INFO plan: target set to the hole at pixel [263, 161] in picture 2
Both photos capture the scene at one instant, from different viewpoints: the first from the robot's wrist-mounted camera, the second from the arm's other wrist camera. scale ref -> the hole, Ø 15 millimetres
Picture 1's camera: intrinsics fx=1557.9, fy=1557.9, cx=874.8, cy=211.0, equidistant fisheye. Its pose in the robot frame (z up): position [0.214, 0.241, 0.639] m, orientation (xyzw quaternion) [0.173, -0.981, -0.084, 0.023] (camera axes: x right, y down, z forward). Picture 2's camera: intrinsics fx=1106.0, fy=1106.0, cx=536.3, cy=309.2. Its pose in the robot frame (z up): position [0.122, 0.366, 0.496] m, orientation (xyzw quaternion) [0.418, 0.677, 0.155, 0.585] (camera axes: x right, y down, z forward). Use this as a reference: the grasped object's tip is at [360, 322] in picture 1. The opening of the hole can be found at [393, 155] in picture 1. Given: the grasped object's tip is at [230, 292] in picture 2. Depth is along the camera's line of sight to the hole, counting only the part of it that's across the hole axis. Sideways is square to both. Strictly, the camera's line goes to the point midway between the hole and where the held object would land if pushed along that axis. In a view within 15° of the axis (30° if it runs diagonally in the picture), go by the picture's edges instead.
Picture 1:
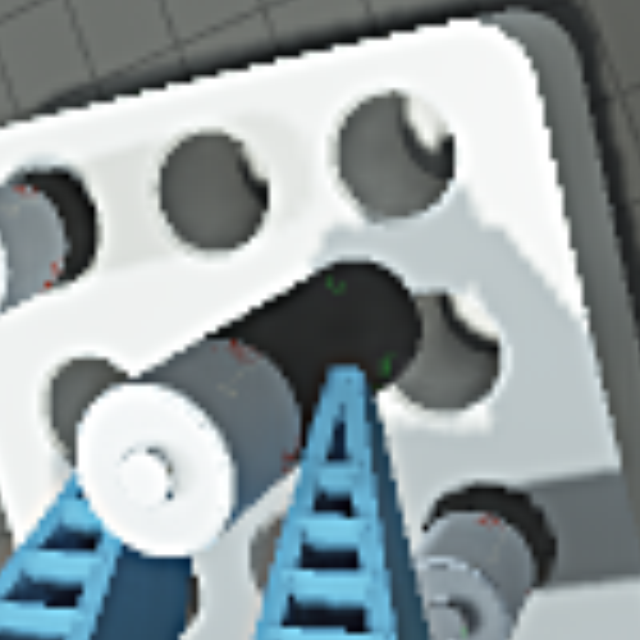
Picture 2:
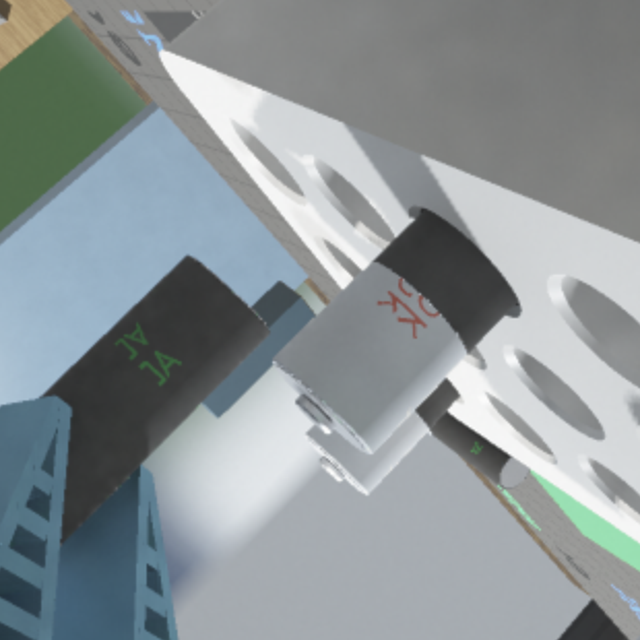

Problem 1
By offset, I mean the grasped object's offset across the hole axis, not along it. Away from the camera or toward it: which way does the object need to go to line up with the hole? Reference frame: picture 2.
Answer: away
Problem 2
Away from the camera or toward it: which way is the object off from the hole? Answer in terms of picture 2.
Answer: toward
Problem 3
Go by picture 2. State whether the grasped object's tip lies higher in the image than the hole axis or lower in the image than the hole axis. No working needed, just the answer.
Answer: Lower
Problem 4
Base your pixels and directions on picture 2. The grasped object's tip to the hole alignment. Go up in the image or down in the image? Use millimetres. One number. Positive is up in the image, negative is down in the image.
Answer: 9.6
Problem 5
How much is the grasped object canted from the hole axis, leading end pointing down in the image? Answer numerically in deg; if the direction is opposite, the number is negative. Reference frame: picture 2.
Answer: -1.4
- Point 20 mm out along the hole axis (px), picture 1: [339, 182]
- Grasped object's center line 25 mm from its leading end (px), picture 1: [271, 386]
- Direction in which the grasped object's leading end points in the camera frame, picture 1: [0.02, -0.17, 0.99]
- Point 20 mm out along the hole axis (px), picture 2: [155, 259]
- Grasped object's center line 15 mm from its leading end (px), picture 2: [143, 378]
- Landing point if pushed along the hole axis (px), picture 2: [327, 201]
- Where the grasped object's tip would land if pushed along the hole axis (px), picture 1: [403, 287]
